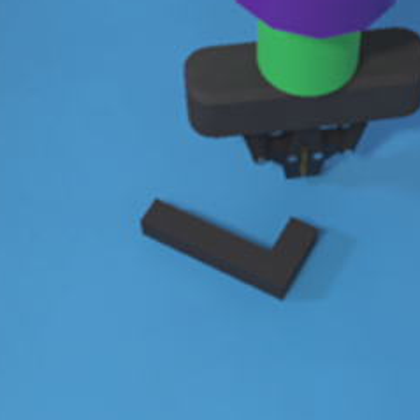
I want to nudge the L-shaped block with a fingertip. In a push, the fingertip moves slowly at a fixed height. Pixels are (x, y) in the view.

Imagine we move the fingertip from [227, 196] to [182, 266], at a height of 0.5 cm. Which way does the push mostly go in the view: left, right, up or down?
down

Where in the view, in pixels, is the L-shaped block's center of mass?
[235, 248]

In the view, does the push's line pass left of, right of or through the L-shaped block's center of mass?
Left of it

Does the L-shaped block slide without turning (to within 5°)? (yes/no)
no
